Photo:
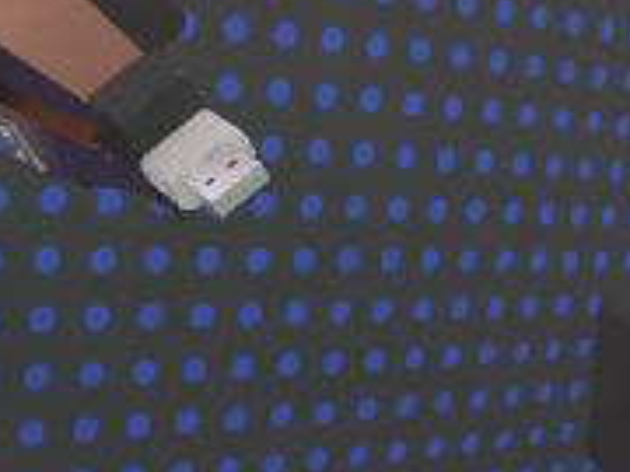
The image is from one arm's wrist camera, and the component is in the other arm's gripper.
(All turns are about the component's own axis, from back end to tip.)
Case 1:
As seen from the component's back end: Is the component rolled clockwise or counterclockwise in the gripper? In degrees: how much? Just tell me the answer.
Clockwise, 2°
